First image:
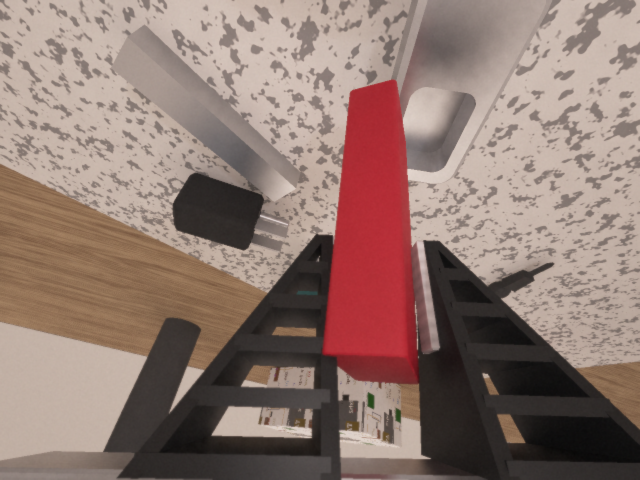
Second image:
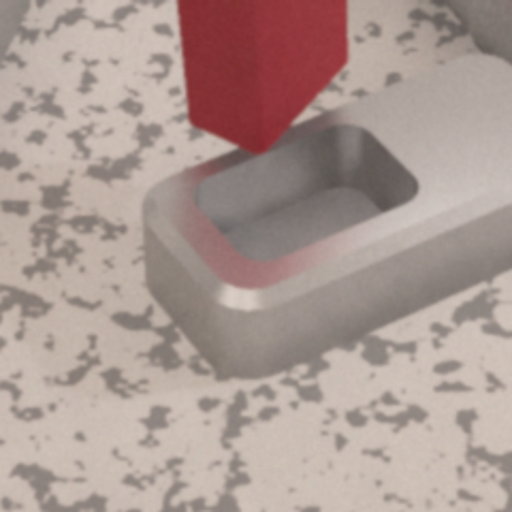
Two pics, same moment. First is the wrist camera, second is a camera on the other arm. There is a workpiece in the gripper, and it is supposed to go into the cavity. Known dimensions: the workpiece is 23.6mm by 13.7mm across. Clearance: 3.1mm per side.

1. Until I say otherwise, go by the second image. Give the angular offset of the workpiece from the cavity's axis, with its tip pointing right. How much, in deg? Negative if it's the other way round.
3.0

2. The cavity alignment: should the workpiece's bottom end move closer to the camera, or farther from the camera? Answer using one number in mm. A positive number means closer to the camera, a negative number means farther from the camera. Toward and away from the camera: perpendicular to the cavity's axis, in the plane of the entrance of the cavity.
17.4

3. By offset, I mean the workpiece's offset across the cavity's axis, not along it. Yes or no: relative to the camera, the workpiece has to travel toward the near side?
Yes

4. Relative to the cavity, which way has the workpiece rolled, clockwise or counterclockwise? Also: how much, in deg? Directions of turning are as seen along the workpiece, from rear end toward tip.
23.6° counterclockwise

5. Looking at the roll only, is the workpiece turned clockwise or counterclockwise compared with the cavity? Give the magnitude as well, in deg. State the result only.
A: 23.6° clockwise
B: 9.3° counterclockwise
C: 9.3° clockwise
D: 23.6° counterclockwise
D

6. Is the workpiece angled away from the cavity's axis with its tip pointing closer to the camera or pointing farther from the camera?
farther

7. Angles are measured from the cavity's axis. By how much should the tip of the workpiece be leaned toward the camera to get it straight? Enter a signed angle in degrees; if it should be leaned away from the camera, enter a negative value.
4.5°

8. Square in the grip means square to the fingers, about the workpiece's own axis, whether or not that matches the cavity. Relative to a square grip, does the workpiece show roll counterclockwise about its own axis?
yes

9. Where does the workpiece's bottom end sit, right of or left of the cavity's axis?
left

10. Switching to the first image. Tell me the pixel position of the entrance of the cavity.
(429, 134)

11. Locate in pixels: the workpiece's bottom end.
(379, 119)

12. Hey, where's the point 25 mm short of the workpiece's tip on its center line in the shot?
(378, 177)

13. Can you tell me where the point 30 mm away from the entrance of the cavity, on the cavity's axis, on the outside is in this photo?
(437, 197)

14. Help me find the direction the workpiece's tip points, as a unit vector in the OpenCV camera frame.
[0.11, -0.83, 0.54]

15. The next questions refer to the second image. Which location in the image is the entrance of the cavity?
(305, 190)

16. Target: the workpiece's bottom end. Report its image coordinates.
(268, 91)

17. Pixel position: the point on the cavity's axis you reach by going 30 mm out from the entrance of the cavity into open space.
(312, 14)

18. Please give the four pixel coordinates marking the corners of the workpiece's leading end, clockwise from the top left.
(275, 28), (352, 60), (261, 158), (184, 123)

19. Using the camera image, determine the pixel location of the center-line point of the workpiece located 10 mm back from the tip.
(266, 39)

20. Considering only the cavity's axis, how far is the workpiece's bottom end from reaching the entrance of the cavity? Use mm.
3.7 mm

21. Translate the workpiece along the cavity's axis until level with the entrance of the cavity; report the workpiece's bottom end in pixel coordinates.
(268, 111)

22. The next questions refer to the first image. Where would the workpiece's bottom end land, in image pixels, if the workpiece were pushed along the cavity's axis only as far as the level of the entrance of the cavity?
(379, 113)
